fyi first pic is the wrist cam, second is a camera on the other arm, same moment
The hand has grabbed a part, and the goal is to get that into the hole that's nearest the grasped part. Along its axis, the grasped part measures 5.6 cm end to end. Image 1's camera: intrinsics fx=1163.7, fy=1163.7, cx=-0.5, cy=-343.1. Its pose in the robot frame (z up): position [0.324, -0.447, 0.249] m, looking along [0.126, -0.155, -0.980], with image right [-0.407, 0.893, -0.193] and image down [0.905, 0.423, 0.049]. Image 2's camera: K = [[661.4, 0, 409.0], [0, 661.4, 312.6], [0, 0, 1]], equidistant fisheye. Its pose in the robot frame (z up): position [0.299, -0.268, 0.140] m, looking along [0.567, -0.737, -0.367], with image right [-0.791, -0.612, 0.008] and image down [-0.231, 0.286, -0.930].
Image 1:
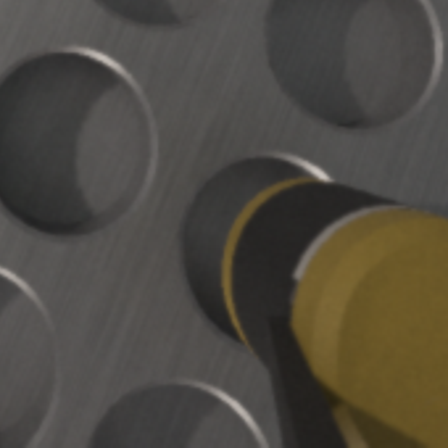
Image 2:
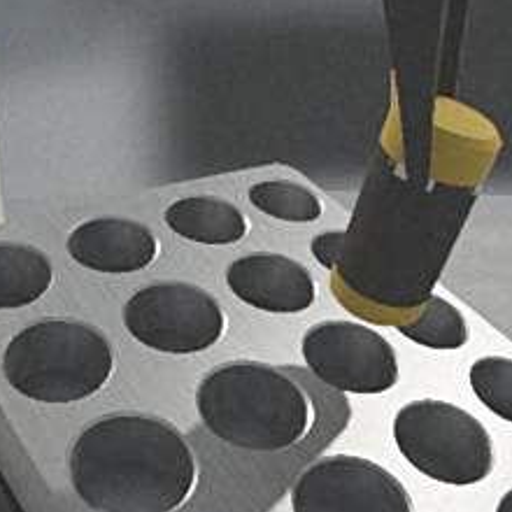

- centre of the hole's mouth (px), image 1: (271,253)
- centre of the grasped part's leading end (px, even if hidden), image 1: (312,277)
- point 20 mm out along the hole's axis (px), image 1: (301,272)
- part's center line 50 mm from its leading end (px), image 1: (431,354)
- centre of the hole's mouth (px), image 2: (352,355)
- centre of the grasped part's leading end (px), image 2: (374,298)
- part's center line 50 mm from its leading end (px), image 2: (442,135)
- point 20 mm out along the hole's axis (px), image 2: (373,303)
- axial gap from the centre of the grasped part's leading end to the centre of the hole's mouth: 22 mm
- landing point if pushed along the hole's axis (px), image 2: (350,356)
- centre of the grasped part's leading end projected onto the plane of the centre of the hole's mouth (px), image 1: (277,255)
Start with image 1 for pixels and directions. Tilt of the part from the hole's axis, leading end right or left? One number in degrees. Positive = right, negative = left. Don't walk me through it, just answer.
0
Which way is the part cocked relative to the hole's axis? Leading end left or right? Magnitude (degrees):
0 deg
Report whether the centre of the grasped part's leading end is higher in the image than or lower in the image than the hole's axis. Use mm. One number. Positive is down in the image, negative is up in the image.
0
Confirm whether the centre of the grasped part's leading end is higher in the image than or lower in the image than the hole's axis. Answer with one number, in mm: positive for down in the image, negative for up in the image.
0
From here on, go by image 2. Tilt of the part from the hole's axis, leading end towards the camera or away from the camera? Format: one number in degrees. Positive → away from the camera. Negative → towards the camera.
0
